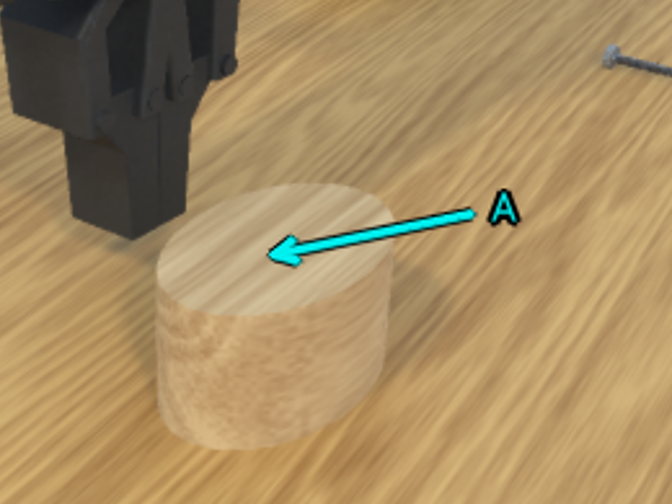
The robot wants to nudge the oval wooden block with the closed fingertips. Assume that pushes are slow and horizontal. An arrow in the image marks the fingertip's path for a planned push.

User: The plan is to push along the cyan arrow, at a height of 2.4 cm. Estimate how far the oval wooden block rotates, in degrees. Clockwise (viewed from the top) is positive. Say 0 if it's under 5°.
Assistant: -28
